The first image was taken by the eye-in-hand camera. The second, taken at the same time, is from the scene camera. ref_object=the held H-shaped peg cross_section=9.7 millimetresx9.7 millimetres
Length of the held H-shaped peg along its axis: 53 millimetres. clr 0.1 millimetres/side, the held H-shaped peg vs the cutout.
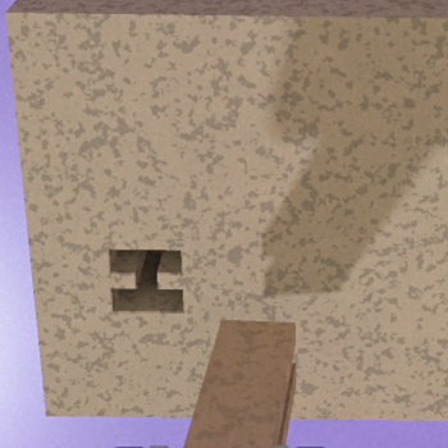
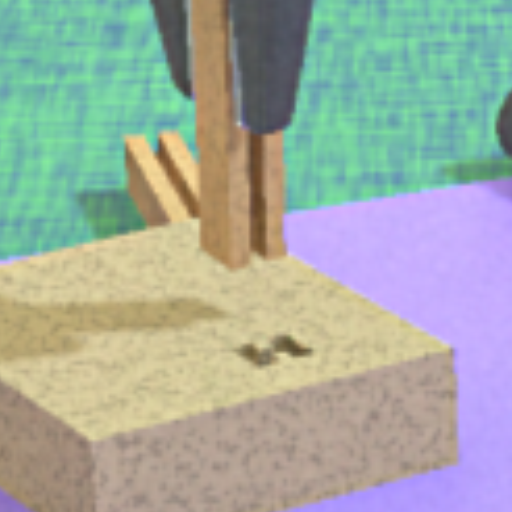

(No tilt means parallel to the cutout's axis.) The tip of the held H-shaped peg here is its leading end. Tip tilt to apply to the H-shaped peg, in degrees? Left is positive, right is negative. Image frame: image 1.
+4°
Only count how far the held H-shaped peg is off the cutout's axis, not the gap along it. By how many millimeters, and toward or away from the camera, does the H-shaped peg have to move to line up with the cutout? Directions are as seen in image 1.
1.5 mm toward the camera.
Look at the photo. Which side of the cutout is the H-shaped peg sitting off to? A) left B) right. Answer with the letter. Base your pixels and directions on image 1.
B
